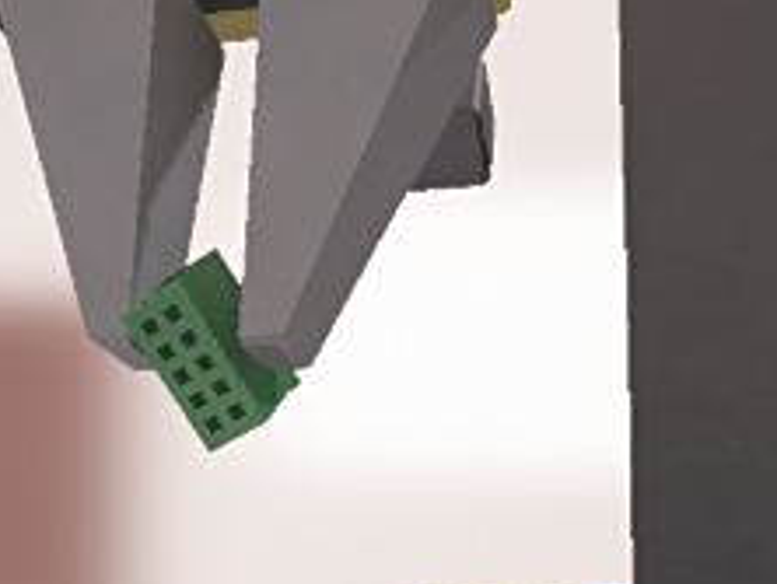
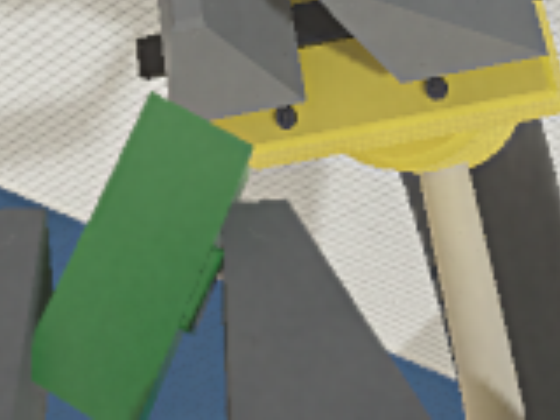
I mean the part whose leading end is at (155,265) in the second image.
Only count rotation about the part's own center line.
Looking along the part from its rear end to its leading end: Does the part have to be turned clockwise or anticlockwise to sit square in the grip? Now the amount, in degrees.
Anticlockwise, 28°
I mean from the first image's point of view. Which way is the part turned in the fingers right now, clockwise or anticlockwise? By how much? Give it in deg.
Anticlockwise, 28°
